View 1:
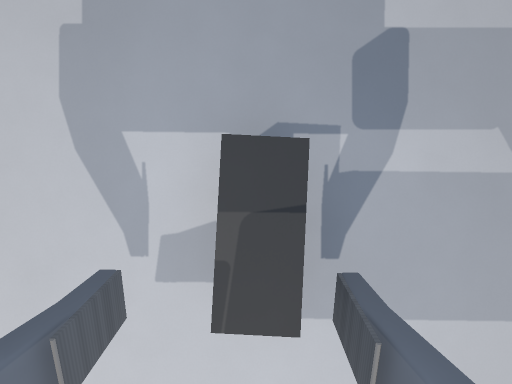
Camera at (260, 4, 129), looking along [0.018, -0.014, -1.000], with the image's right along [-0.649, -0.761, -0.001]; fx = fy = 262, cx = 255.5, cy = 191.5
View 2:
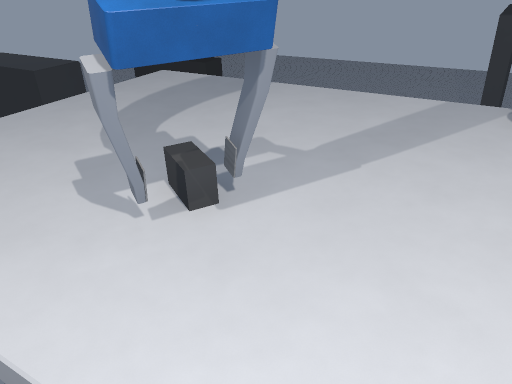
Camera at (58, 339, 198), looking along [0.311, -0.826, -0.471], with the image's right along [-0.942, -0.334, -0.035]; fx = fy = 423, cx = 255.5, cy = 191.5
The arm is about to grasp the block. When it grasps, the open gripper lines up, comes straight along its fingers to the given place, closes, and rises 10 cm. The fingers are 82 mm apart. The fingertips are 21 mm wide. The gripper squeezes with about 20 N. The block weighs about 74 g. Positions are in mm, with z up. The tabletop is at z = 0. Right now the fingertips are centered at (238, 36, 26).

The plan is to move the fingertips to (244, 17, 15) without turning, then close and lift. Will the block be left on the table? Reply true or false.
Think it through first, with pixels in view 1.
Open fingertips: (162, 245) and (351, 247)
Their height above the table: 15 mm
Way in: clear.
The fingers overlap it by 30 mm from their tips.
Width at the pads: 29 mm
Once gripped, the pads press on it head-on.
Weight: about 74 g
Center of mass: (259, 227)
The pads can hold that.
Answer: false

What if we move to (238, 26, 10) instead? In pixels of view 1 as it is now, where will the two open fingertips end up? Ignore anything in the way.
(159, 266) and (340, 268)

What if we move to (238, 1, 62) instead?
(159, 255) and (481, 259)

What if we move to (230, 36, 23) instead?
(141, 306) and (345, 309)

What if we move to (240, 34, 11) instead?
(141, 274) and (324, 276)

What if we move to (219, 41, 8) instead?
(163, 316) and (341, 318)

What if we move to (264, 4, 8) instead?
(160, 190) and (337, 192)
